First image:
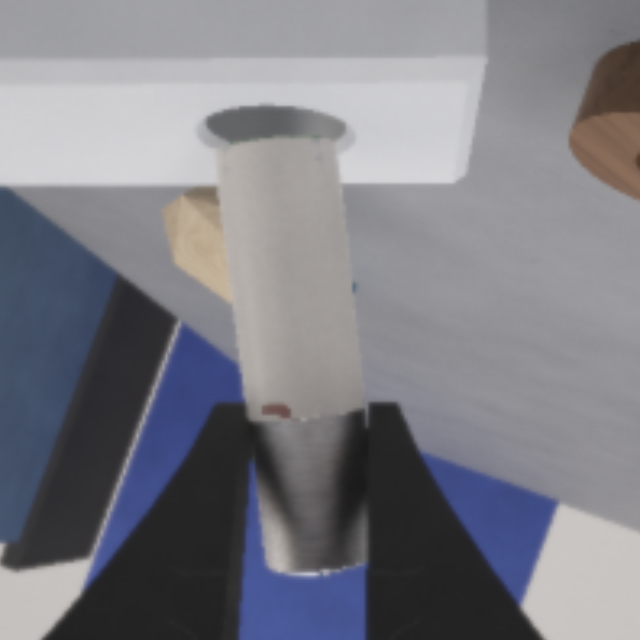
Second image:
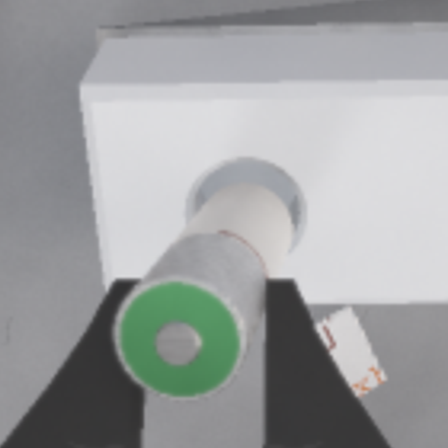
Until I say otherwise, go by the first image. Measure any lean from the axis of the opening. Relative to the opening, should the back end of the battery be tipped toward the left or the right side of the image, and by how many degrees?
Toward the left side, 7.1 degrees

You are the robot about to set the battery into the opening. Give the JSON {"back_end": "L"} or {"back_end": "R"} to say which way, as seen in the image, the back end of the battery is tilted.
{"back_end": "R"}

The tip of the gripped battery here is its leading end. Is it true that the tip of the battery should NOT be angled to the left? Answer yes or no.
yes

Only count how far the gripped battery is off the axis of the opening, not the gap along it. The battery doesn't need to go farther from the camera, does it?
Yes, it does.

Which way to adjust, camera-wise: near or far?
Far.

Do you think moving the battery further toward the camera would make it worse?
Yes

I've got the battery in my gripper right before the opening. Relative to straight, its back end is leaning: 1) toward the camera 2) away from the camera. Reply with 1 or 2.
2
